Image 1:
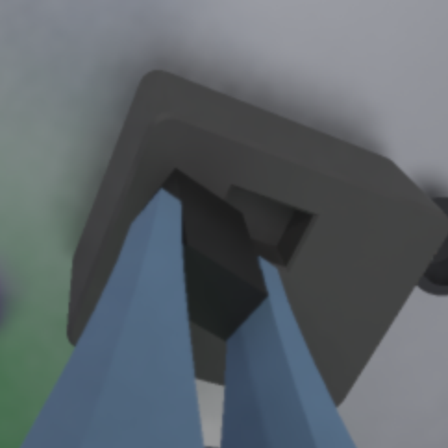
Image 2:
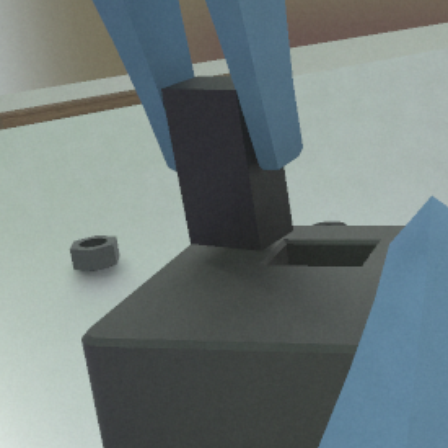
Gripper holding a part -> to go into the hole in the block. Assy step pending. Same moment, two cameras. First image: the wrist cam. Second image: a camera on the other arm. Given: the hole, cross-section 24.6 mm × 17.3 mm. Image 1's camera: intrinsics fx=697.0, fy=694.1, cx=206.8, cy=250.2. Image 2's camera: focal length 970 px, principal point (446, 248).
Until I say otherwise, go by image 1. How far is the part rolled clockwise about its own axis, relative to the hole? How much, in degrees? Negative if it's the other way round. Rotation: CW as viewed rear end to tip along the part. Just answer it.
15
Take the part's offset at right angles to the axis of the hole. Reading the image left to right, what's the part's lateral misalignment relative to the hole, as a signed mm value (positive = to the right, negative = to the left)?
-15.3 mm
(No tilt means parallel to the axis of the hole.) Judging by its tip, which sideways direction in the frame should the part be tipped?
Left
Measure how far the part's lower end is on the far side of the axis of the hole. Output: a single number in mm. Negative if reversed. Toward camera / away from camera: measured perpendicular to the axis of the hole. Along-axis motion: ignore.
-14.0
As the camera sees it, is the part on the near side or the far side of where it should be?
the near side
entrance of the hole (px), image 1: (260, 230)
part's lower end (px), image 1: (192, 211)
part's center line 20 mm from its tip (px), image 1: (199, 249)
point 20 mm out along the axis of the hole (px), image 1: (276, 266)
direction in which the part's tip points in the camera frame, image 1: [-0.10, -0.49, 0.87]
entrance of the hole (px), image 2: (321, 252)
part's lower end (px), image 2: (242, 237)
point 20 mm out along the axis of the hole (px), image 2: (313, 175)
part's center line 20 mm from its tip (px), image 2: (229, 161)
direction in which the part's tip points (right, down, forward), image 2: [0.08, 0.93, 0.36]
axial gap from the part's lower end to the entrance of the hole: 3.7 mm
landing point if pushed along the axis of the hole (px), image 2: (244, 251)
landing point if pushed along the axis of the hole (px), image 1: (190, 205)
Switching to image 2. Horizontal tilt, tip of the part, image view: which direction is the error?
Right
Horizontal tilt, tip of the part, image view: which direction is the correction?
Left
